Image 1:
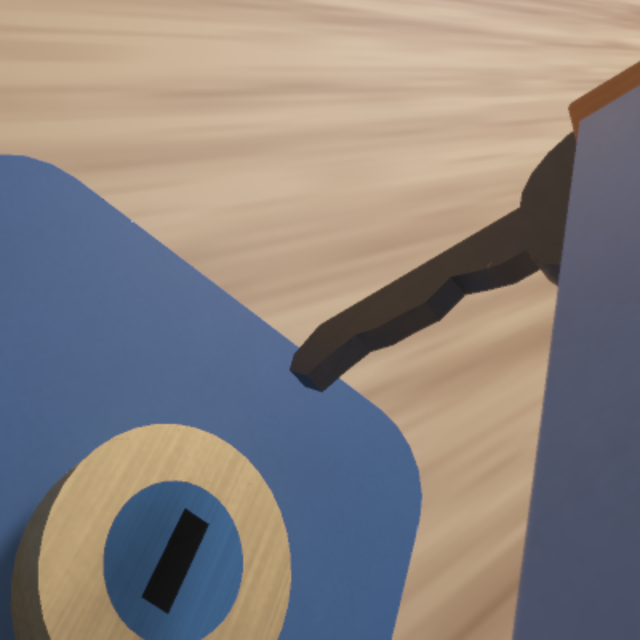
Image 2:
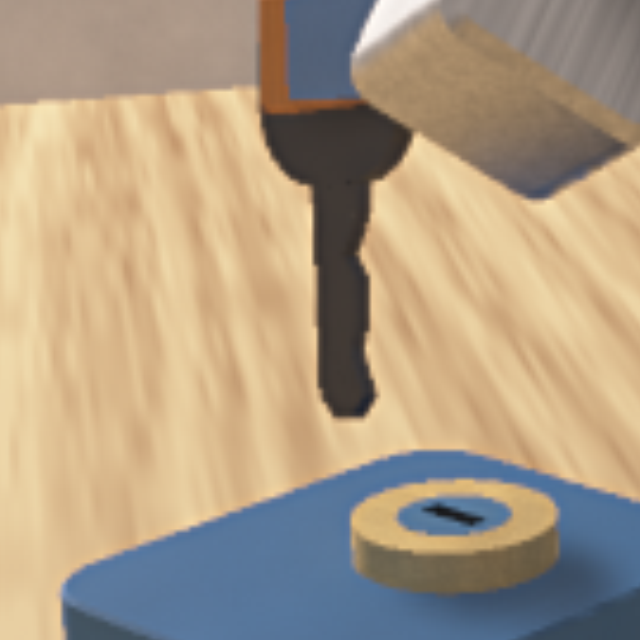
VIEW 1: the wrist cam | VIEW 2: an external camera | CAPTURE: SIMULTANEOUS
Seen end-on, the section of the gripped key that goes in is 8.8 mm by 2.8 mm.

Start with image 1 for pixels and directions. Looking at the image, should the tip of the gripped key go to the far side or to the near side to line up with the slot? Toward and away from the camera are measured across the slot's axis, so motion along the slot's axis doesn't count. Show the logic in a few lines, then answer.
Image 1: tip at (299, 370), slot at (176, 559)
Image 2: tip at (350, 419), slot at (454, 515)
Let g be the gap along the axis, d the offset away from image 1's camera, and s the offset downward in image 1
s ≈ -8.5 mm
In image 1 it looks 18.8 mm out along the axis: 0.54 g + 0.84 d + 0.06 s = 18.8
In image 2 it looks 13.2 mm out along the axis: 0.94 g + 0.34 d + 0.1 s = 13.2
Solving: g = 8.6 mm, d = 17.4 mm
So: near side

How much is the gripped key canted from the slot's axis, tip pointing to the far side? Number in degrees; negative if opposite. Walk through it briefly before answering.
If it were straight, the gripped key would be seen about 43° from end-on
It's seen about 60° from end-on
Its back end leans 60 - 43 = 17° to the far side, so its tip points to the near side
So: -17
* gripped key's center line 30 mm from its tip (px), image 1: (524, 240)
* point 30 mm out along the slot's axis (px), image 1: (366, 435)
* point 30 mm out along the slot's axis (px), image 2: (444, 290)
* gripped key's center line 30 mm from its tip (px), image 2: (341, 191)
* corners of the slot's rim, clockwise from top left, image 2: (420, 510), (437, 503), (488, 519), (470, 526)
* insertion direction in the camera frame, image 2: [0.05, 0.95, 0.31]
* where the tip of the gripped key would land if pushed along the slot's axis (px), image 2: (353, 481)
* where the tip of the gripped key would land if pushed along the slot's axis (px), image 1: (255, 402)
